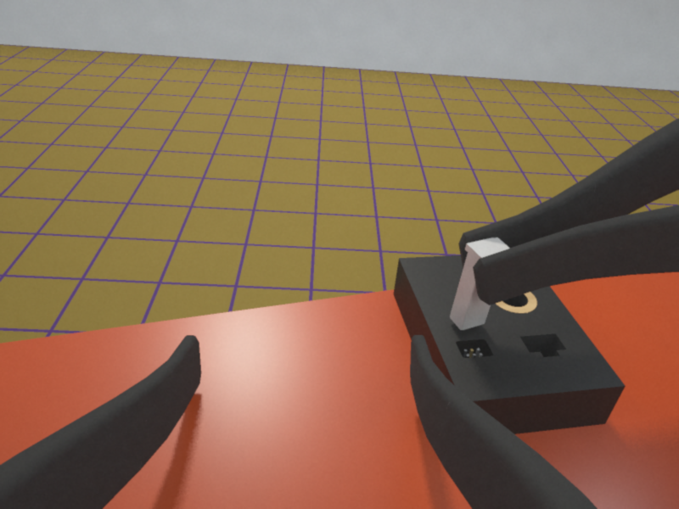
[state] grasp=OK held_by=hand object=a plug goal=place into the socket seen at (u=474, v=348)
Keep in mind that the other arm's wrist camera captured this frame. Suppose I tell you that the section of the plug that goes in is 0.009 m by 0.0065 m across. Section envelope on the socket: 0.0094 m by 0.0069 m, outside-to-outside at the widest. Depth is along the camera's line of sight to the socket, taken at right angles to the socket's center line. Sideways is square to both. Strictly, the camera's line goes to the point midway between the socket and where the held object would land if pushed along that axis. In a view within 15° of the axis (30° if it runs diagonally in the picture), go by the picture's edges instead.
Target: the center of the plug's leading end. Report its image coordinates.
[466, 320]
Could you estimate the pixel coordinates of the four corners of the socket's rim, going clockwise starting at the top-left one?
[454, 341], [485, 339], [494, 355], [463, 358]
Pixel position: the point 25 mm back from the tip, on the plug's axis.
[487, 254]
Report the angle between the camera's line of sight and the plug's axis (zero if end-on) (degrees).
49.9°
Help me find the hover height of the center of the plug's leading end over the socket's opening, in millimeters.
1.4 mm
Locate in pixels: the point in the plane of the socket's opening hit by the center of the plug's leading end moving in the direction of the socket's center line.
[465, 324]
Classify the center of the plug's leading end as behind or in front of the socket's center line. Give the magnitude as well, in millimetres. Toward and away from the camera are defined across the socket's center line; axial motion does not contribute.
Behind, 9.7 mm
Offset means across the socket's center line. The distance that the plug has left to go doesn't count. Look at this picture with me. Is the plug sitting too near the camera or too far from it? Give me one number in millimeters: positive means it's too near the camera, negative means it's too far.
-9.7 mm
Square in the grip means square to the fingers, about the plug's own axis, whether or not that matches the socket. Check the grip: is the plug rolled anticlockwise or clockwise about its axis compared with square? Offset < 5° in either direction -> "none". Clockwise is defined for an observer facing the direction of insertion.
Anticlockwise
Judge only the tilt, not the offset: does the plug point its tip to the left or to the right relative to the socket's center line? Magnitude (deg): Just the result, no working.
Left, 1.9°
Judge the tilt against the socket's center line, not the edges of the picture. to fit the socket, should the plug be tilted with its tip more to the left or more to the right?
right
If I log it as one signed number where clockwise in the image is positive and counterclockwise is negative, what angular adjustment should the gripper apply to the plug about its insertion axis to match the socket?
15.5°
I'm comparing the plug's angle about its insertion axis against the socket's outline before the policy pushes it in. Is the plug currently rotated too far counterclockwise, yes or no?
Yes.
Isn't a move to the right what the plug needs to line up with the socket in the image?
Yes
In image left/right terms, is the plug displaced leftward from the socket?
Yes
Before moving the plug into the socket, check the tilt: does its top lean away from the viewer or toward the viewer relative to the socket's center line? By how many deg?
Toward, 0.9°
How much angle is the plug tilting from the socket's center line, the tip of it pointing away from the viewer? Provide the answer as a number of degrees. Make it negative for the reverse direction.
0.9
